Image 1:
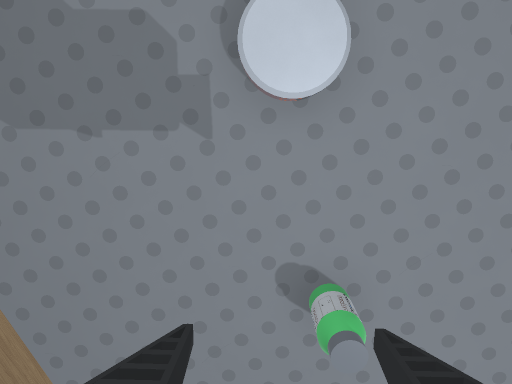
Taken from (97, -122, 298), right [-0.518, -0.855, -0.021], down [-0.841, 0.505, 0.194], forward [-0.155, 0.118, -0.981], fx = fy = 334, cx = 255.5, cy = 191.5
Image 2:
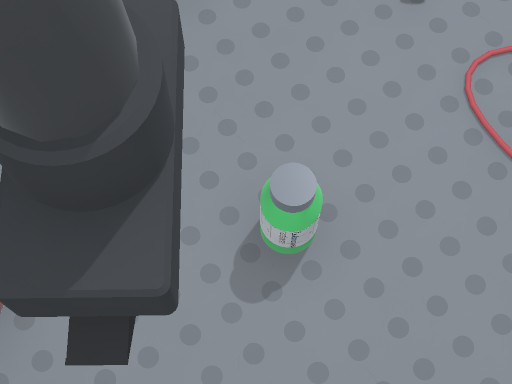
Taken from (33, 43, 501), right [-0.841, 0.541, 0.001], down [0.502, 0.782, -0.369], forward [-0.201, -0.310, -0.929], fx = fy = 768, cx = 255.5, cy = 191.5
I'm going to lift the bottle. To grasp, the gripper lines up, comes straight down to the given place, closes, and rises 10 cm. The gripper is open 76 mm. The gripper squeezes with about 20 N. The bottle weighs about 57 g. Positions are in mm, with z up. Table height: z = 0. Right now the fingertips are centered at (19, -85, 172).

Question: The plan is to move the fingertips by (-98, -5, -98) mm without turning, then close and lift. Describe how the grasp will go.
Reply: It's held firmly, and lifts cleanly.

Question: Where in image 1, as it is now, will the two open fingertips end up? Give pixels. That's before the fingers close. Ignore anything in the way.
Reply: (297, 351) and (398, 354)

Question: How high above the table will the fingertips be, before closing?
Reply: 74 mm

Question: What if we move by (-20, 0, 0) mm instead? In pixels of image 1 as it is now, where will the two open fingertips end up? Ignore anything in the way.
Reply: (219, 370) and (396, 375)

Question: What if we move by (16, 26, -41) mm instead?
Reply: (152, 287) and (291, 290)

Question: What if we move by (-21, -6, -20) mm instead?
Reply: (236, 336) and (392, 339)

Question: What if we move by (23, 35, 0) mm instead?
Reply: (95, 329) and (274, 333)

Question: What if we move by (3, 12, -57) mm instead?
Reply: (193, 280) and (321, 283)
